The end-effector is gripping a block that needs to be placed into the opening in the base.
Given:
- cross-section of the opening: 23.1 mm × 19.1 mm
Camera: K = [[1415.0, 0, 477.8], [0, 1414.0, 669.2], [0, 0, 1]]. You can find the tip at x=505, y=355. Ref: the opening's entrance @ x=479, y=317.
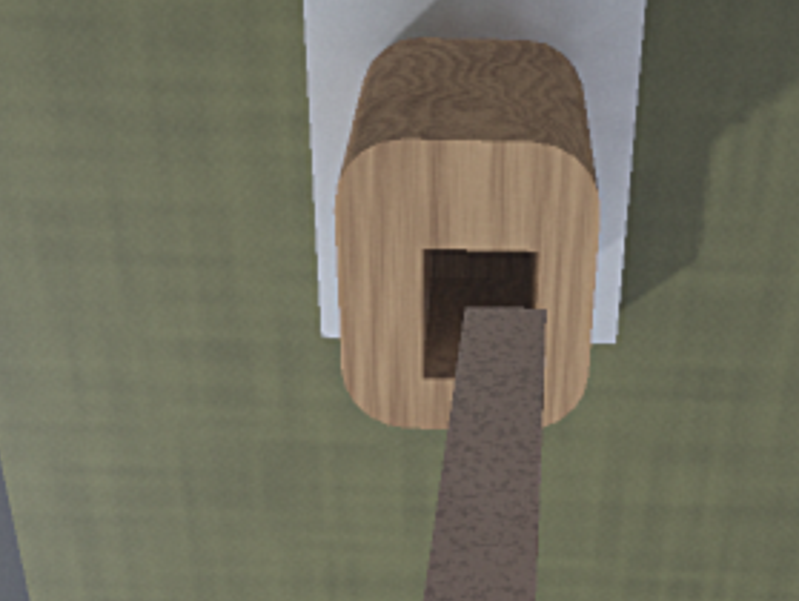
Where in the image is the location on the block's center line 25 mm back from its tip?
x=498, y=439
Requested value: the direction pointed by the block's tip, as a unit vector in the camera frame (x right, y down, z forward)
[0.05, -0.63, 0.78]
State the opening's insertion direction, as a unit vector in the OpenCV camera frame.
[0.01, -0.63, 0.78]
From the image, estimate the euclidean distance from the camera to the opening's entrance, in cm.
24.2 cm
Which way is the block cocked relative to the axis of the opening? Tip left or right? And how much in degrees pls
2° right
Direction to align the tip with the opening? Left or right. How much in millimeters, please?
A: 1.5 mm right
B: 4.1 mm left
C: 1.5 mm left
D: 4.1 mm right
B
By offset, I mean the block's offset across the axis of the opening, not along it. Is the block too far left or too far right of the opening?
right
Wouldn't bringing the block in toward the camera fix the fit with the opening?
No
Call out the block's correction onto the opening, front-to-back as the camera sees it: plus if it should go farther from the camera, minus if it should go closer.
+6.1 mm
